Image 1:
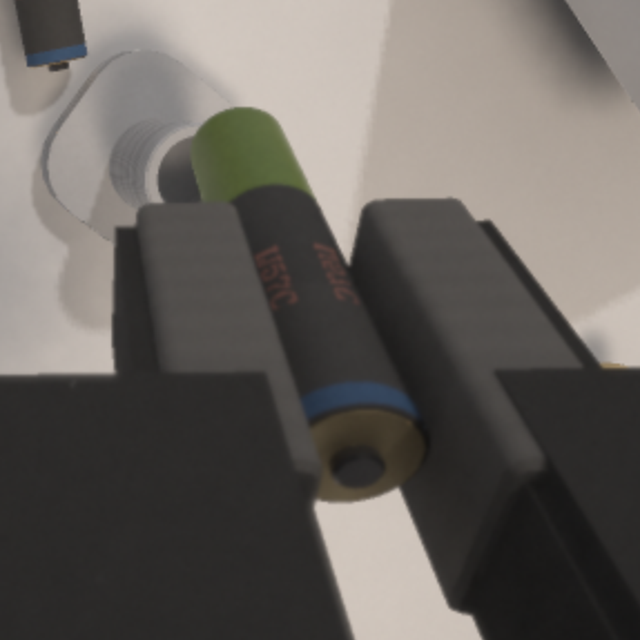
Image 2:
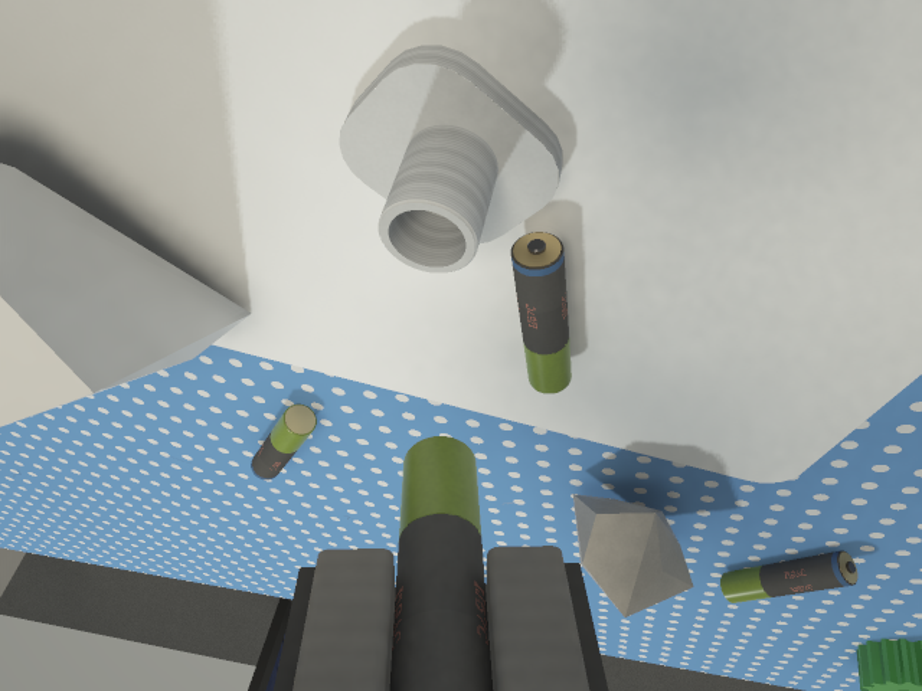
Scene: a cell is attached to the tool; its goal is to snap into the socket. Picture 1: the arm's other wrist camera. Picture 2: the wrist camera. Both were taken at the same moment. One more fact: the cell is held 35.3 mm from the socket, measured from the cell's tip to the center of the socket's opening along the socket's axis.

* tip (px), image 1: [236, 147]
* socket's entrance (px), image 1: [197, 177]
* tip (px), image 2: [439, 463]
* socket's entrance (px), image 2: [426, 239]
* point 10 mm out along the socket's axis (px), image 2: [412, 285]
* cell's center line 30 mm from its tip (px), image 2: [441, 638]
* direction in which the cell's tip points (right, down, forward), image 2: [-0.03, -0.49, 0.87]
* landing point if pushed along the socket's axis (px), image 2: [485, 282]
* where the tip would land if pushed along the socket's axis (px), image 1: [134, 128]
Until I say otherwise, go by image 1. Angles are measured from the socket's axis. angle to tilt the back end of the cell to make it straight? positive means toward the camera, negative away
-6°
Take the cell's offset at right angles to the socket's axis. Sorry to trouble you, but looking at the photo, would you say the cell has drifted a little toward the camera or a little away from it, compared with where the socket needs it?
toward
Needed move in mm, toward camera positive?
-12 mm
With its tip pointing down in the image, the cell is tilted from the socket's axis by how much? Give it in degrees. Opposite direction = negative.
-27
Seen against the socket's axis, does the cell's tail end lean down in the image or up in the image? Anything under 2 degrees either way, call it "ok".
down
